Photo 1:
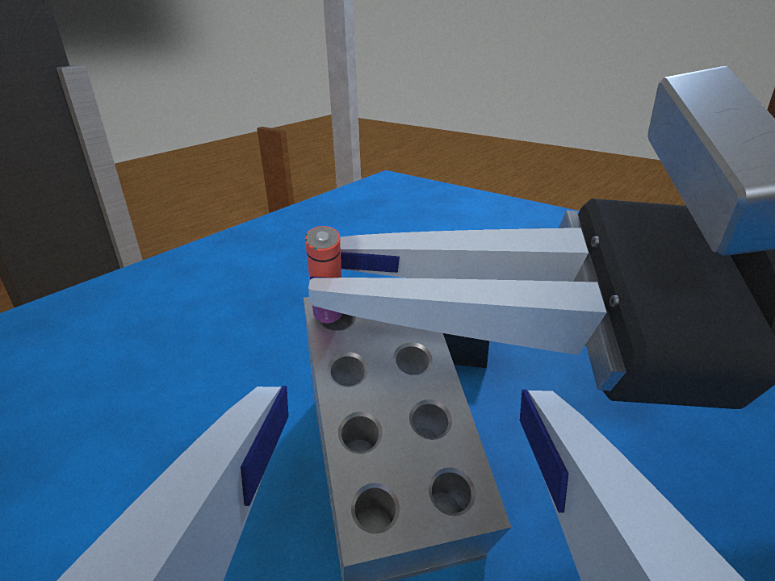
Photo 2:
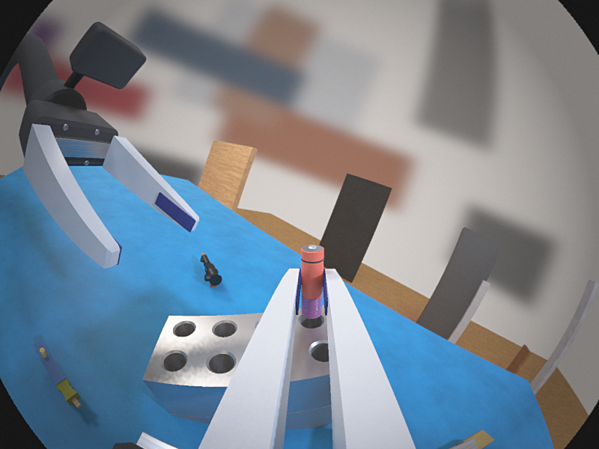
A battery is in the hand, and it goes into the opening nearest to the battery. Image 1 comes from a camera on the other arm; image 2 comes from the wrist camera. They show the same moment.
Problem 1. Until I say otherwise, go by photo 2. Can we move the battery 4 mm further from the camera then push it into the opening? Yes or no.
No. That move goes the wrong way. Shift the battery 4 mm nearer to the camera. Then slide it straight in.
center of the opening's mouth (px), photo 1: (337, 315)
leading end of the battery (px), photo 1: (327, 311)
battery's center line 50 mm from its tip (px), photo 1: (322, 237)
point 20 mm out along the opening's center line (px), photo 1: (336, 289)
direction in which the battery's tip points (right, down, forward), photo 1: [-0.05, 0.64, 0.77]
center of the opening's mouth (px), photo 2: (311, 319)
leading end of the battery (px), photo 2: (311, 313)
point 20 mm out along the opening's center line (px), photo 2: (311, 297)
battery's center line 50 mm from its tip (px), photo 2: (312, 248)
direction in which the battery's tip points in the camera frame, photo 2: [0.00, 0.97, 0.26]
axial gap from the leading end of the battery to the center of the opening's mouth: 3 mm
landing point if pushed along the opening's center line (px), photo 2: (311, 316)
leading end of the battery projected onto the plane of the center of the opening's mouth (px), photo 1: (328, 315)
